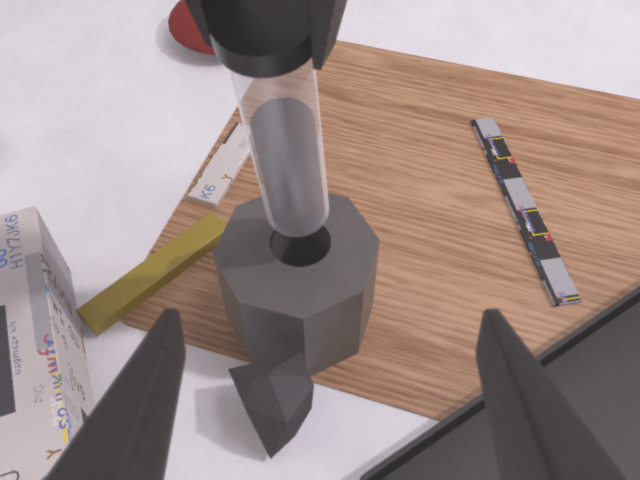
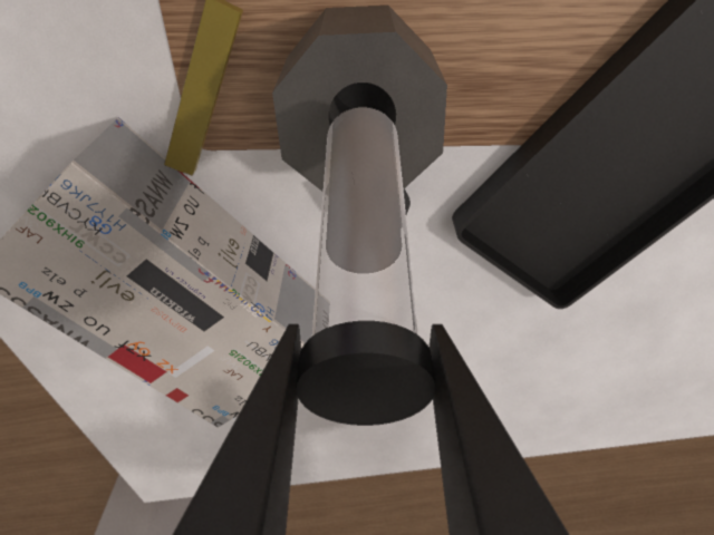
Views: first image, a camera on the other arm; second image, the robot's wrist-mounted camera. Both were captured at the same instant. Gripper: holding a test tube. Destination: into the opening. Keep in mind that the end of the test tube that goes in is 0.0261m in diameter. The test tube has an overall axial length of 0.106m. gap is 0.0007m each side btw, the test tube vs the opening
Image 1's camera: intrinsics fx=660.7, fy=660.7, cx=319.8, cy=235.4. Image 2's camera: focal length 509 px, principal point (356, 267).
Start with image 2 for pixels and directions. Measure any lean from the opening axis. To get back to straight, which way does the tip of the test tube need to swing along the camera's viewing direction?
Away from the camera

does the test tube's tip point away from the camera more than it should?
no

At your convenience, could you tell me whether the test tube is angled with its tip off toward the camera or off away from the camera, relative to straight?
Toward
